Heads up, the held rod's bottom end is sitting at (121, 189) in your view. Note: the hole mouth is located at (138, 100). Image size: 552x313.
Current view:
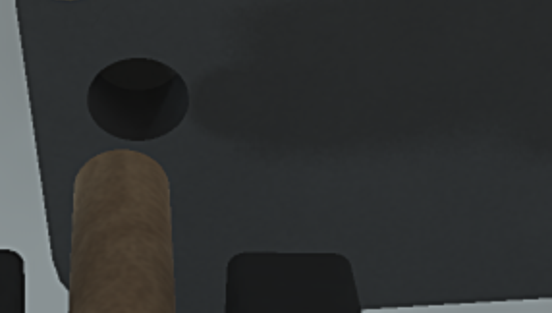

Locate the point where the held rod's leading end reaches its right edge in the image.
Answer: (169, 189)
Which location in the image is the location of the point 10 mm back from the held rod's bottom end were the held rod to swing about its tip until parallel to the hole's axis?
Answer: (120, 269)
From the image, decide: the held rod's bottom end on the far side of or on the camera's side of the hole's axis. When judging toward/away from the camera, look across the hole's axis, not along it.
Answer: Far side
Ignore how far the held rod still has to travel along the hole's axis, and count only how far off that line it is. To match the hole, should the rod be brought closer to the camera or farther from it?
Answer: Closer
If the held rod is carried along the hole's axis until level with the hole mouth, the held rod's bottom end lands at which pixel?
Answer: (122, 109)
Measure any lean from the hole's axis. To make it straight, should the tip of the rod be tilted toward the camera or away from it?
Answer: The tip should be tilted 3° toward the camera.
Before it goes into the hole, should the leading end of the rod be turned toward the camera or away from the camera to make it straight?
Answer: toward
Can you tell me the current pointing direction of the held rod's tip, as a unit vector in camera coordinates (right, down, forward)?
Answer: [-0.01, -0.40, 0.92]
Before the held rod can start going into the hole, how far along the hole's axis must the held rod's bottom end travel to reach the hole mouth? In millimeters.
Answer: 11.7 mm
